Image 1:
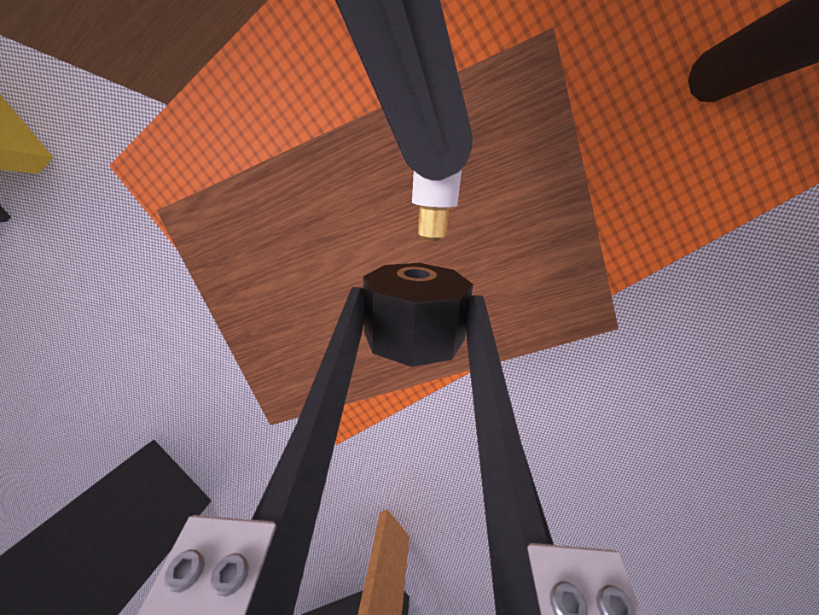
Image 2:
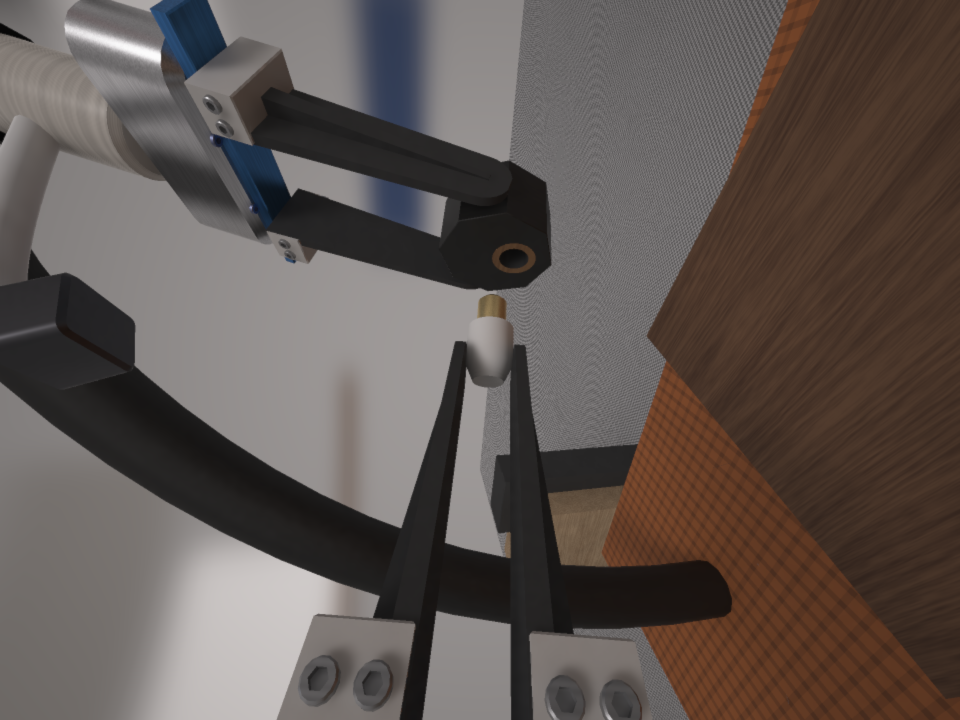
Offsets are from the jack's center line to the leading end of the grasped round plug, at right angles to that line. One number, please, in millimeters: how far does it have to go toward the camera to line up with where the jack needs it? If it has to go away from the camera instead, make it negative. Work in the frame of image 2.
+4 mm
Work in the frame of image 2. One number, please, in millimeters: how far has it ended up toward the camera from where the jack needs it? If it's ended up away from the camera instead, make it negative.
-4 mm
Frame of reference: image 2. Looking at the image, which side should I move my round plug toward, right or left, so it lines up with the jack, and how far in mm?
Right, 8 mm
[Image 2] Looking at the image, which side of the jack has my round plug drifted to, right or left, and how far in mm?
Left, 8 mm
